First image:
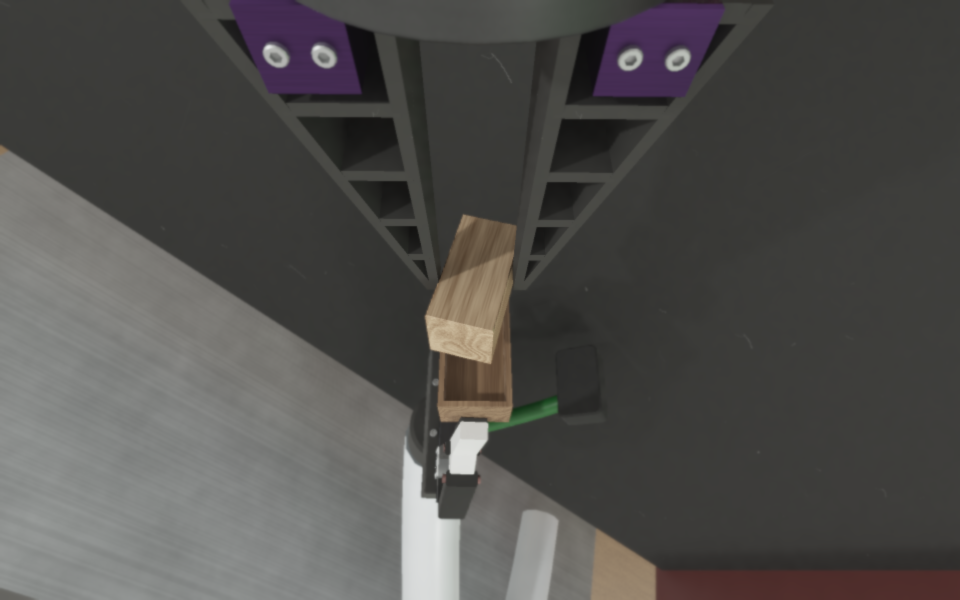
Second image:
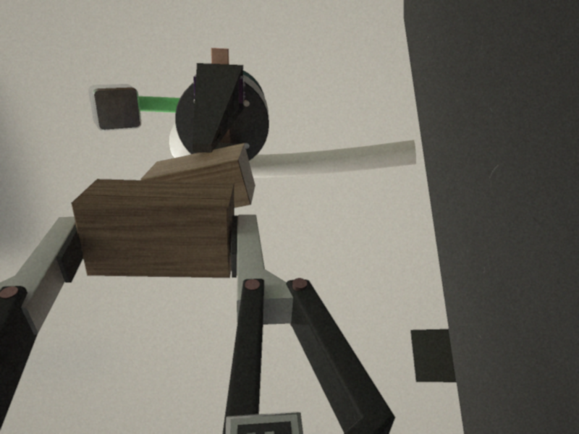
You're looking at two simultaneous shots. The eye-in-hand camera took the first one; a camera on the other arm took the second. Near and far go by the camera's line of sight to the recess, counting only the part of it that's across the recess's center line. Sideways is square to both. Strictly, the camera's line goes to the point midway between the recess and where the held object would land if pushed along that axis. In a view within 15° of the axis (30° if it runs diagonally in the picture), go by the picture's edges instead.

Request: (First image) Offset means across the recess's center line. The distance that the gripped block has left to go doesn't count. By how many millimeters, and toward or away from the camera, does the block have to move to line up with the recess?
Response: 7.5 mm toward the camera.
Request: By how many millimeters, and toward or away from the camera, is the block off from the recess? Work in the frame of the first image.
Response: 7.5 mm away from the camera.
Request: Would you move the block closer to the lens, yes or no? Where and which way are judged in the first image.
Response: Yes
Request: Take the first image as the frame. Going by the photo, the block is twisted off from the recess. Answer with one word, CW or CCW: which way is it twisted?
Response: CW
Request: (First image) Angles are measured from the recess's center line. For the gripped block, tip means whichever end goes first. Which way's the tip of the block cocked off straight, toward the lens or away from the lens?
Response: Toward
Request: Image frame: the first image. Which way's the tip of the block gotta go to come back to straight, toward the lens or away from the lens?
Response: Away
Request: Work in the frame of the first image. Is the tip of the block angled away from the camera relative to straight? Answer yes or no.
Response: no
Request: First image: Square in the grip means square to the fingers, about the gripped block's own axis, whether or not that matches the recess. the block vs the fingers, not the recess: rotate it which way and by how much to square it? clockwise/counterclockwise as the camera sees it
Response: counterclockwise, 15°
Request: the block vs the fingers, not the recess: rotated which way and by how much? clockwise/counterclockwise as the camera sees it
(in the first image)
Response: clockwise, 15°
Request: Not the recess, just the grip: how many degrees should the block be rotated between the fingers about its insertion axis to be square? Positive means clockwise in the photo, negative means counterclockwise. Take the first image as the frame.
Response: -15°
